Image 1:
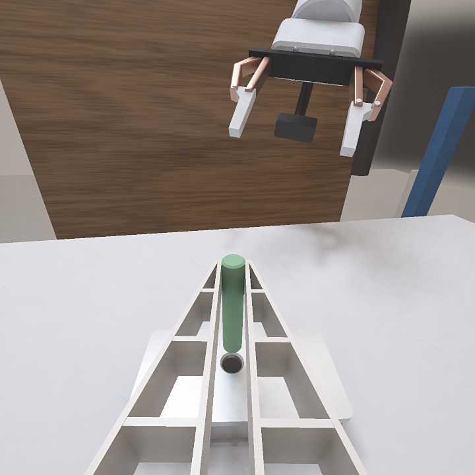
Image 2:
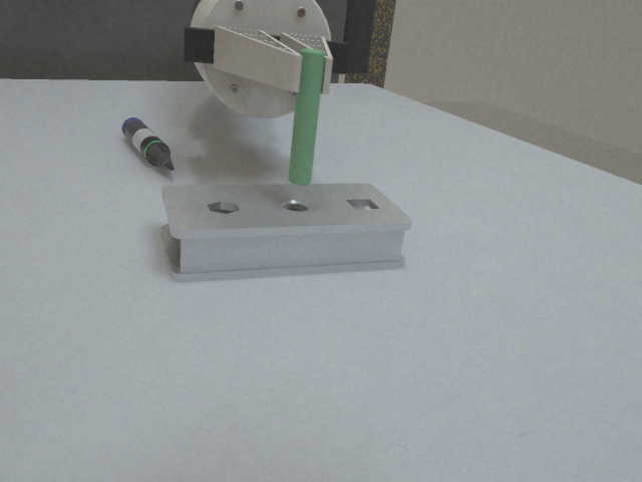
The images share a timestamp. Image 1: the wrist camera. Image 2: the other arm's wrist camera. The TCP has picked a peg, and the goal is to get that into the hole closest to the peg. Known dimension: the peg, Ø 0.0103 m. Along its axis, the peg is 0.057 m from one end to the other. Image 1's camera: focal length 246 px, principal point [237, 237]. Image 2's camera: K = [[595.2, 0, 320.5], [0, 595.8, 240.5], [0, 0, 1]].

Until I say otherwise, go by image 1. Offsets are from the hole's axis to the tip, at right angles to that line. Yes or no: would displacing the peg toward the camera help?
Yes
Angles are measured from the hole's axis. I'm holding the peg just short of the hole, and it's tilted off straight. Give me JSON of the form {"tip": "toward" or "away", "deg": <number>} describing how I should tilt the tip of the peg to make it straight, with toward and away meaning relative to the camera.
{"tip": "toward", "deg": 2}
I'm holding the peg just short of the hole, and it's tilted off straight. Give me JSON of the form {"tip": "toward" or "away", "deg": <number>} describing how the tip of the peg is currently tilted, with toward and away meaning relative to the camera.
{"tip": "away", "deg": 2}
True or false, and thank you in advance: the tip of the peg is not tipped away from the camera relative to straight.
False
